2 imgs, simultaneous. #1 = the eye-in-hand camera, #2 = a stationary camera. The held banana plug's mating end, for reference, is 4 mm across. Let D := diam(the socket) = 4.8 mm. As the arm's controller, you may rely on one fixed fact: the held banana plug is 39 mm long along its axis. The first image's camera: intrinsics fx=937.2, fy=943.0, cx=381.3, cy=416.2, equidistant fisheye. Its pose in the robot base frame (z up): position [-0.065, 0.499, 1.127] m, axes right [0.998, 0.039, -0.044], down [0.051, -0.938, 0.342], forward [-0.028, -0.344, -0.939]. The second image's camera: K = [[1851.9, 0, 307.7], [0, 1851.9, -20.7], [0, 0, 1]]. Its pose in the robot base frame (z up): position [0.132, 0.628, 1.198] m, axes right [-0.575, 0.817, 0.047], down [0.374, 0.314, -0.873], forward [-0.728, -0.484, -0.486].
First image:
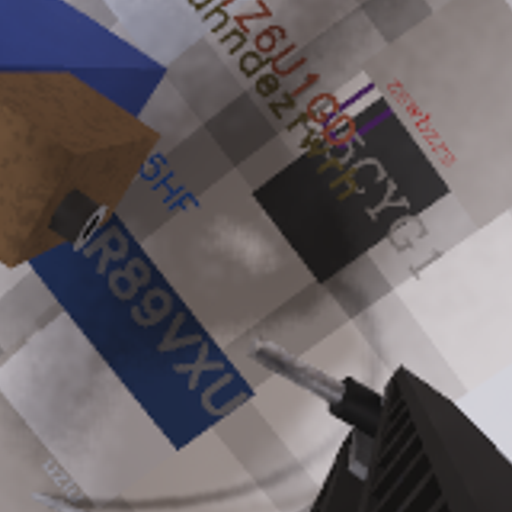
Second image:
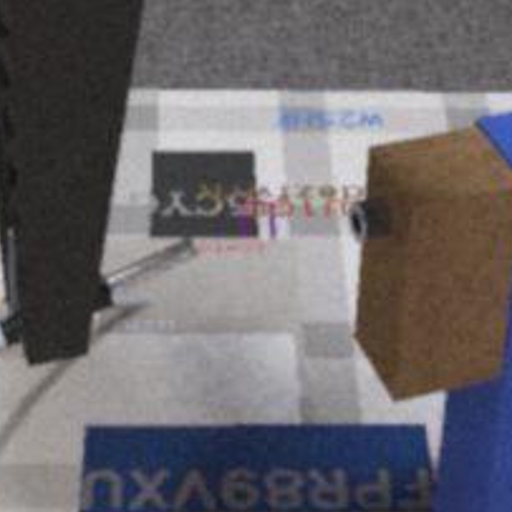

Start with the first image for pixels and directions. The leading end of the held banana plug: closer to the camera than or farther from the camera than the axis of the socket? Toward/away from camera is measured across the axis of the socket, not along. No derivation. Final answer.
closer
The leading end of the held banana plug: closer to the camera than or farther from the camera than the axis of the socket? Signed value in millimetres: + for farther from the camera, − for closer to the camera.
-2.0
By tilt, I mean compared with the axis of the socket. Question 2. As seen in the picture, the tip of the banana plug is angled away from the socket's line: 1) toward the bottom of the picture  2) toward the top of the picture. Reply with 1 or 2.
1
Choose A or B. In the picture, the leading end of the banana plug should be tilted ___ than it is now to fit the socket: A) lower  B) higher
B
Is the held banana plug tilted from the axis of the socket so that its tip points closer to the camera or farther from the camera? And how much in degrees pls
18° closer
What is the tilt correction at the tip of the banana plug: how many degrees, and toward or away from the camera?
18° away from the camera
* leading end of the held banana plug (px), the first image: (252, 346)
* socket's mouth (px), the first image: (90, 227)
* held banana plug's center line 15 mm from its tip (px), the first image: (326, 387)
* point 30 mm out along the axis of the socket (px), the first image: (238, 331)
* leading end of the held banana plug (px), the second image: (194, 245)
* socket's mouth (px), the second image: (356, 222)
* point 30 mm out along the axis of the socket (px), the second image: (210, 251)
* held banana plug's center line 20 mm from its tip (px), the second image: (97, 291)
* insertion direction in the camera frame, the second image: [0.93, -0.14, 0.34]
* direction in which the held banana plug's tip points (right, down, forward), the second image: [0.90, -0.40, 0.15]
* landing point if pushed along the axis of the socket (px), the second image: (357, 213)
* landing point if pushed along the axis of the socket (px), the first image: (85, 229)
